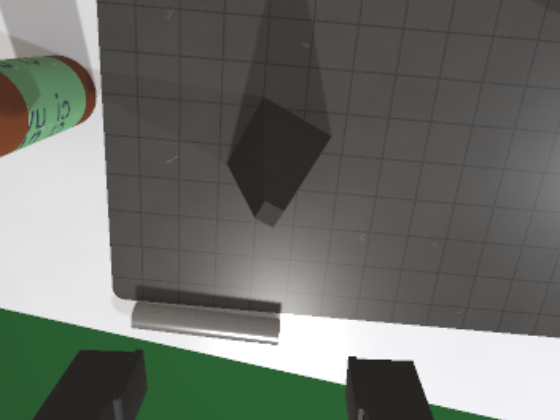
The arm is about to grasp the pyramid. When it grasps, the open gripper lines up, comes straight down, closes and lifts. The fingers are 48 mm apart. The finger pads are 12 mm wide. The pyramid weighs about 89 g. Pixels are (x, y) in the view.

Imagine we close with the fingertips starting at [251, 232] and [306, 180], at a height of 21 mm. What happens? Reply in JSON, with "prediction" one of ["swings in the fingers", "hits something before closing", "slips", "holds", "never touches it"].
{"prediction": "hits something before closing"}
